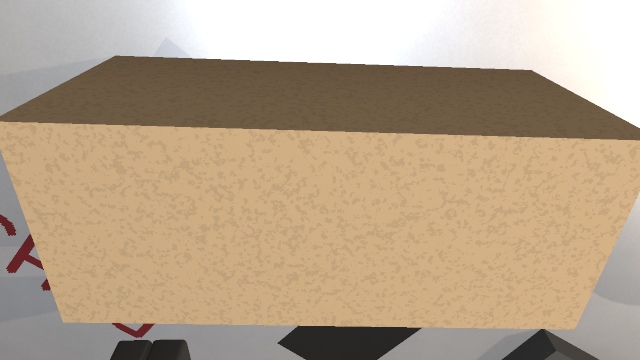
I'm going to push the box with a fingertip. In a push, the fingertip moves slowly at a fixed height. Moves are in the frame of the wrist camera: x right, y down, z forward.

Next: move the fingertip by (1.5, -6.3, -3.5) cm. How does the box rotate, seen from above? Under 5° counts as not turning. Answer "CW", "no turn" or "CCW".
CW
